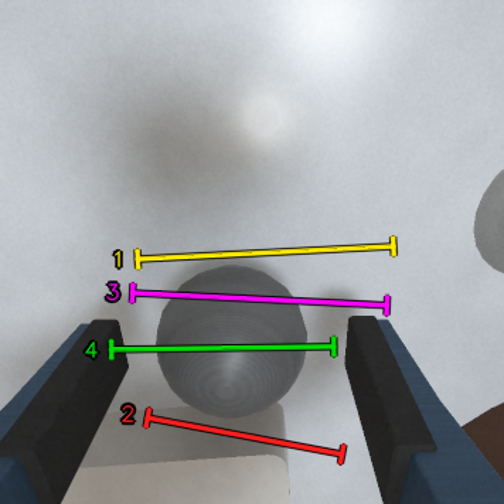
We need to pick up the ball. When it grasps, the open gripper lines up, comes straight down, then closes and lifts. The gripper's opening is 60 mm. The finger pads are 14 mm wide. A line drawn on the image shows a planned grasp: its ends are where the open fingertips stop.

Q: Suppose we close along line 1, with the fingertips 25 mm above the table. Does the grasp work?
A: No
